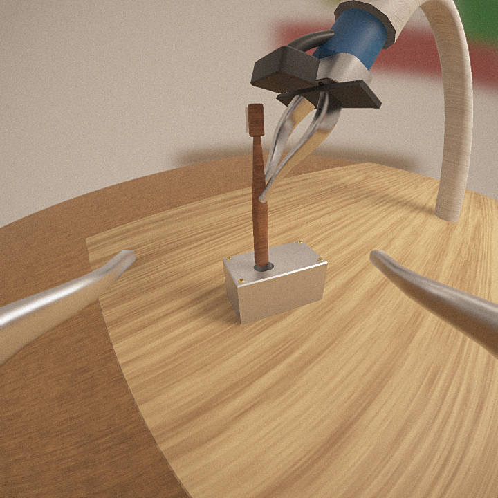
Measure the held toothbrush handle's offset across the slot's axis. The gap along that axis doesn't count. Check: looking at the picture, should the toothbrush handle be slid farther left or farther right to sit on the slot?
Farther right
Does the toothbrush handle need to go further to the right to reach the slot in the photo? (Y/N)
Y
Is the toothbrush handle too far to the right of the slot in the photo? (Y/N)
N
